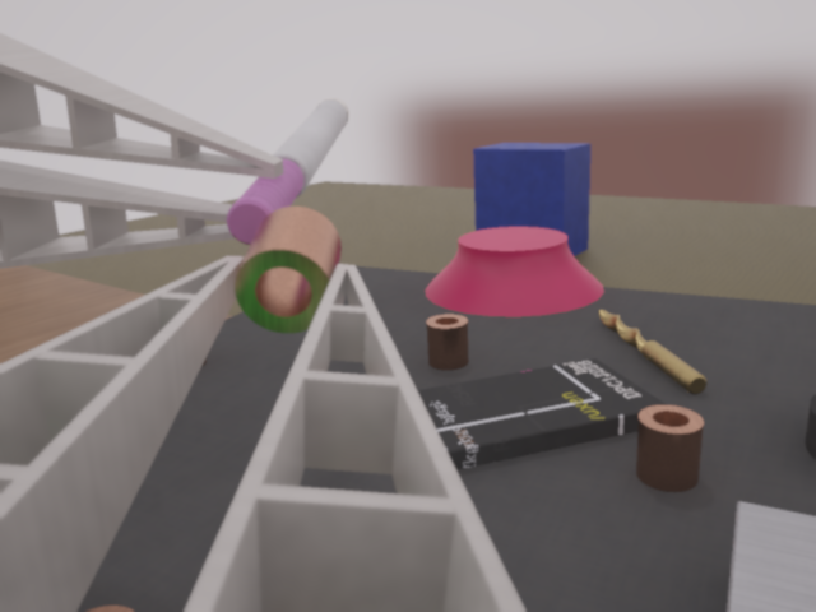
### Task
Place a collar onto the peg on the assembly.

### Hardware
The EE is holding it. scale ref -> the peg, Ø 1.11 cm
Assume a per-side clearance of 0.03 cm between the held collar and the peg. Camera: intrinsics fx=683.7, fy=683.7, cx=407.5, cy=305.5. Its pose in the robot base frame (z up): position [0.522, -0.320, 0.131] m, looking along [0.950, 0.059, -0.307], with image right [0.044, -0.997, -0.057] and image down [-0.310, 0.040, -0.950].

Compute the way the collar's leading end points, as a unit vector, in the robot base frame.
[0.97, 0.03, 0.23]

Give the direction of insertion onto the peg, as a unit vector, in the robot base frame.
[0.99, 0.00, 0.13]

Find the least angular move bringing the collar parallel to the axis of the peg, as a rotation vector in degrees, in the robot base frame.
[0, 6, -2]

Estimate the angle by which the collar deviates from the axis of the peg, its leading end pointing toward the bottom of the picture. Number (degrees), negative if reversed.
-6

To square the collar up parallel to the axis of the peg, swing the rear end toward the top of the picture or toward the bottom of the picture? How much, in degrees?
up, 6°

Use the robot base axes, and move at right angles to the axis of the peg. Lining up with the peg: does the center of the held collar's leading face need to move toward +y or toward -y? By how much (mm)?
+y, 11 mm

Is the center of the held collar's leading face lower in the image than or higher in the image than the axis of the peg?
lower
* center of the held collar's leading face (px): (298, 245)
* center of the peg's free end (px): (249, 223)
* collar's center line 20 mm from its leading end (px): (285, 288)
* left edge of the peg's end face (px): (229, 223)
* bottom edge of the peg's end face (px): (251, 243)
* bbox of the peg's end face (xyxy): [228, 203, 270, 243]
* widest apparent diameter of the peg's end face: 43 px
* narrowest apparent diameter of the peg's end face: 38 px
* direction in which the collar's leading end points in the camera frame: [0.00, -0.52, 0.86]
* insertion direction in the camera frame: [0.04, -0.43, 0.90]
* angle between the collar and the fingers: 6°
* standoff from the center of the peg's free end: 1 mm
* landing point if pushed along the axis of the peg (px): (299, 244)
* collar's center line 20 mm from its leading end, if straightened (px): (280, 280)
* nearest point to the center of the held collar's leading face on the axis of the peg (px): (248, 225)
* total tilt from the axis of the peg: 6°
